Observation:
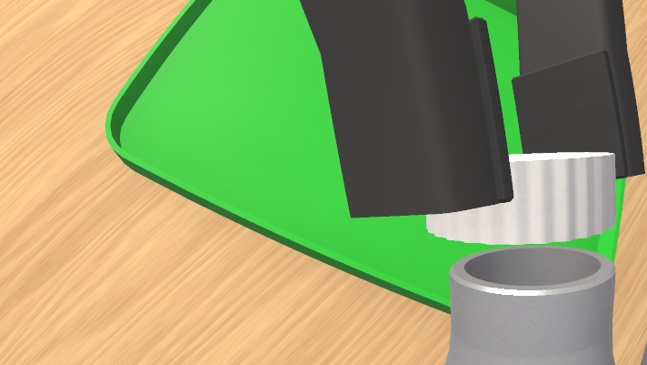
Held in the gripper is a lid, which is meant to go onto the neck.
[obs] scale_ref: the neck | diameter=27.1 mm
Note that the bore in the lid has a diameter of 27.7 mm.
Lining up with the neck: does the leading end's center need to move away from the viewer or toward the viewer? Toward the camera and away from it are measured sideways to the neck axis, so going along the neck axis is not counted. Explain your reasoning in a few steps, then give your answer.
Leading end at [521, 223], neck at [532, 264]
Gap along the axis ≈ 6.0 mm
Pushed straight on, it lands at [521, 257]
Its miss has a component of 6.6 px away from the viewer
Scale that way ≈ 1.58 px/mm
Offset = 6.6 / 1.58 = 4.2 mm
Final answer: Toward
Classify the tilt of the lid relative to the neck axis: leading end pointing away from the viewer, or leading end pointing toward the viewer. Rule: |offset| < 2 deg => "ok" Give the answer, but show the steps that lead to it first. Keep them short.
If it were straight, the lid would be seen about 80° from end-on
It's seen about 80° from end-on
Its rear end leans 80 - 80 = 0°
Final answer: ok
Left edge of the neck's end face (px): [453, 264]
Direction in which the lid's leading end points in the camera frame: [0.06, 1.00, 0.07]
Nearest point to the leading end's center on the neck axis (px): [532, 227]
